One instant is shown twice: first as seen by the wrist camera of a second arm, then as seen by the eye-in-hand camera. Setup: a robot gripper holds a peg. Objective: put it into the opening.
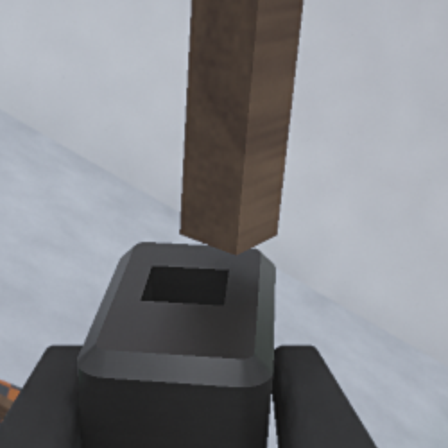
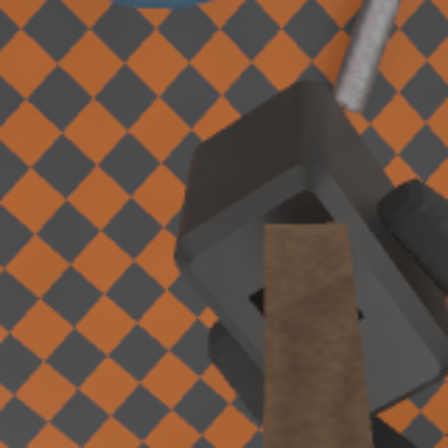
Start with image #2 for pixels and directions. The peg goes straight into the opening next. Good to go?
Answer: Not yet. Turn the peg 33° counterclockwise, as seen from its back end. Shift the peg 8.5 mm away from the camera. Then slide it straight in.
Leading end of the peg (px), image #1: (228, 235)
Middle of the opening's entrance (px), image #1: (186, 284)
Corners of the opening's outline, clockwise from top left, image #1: (152, 265), (229, 270), (224, 305), (140, 300)
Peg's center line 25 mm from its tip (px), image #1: (244, 35)
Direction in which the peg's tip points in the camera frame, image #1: [-0.05, 0.87, 0.48]
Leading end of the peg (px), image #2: (306, 260)
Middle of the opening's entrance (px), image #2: (306, 307)
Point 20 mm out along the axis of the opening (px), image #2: (306, 400)
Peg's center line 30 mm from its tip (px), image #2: (314, 404)
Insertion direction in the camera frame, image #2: [-0.02, -0.58, 0.82]
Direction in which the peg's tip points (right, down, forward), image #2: [-0.05, -0.56, 0.83]
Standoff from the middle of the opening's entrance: 4.1 mm
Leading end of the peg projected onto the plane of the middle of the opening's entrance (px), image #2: (306, 243)
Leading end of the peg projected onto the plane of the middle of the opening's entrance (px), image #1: (227, 263)
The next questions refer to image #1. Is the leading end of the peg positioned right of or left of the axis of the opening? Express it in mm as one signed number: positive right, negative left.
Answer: +5.2
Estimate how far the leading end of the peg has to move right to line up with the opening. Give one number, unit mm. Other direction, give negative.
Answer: -5.2
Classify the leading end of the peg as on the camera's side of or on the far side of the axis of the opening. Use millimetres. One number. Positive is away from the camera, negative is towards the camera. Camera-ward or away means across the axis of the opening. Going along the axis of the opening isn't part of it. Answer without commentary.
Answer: +6.7
